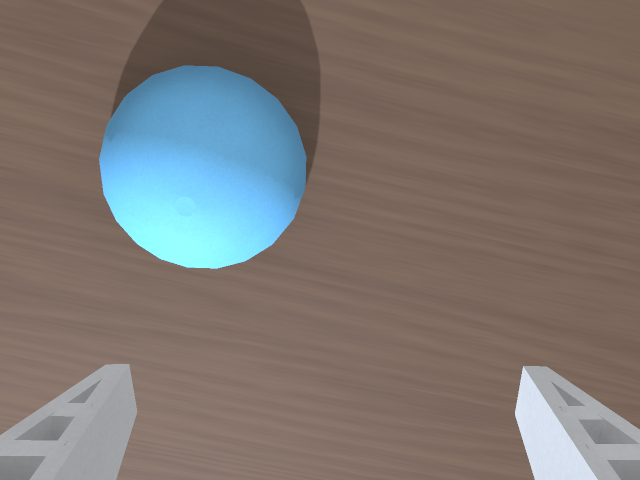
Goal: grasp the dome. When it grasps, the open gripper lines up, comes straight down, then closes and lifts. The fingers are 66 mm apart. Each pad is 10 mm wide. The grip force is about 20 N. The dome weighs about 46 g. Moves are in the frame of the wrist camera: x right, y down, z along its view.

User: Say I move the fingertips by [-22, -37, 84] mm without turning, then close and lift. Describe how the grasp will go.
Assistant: A finger hits the dome on the way in.
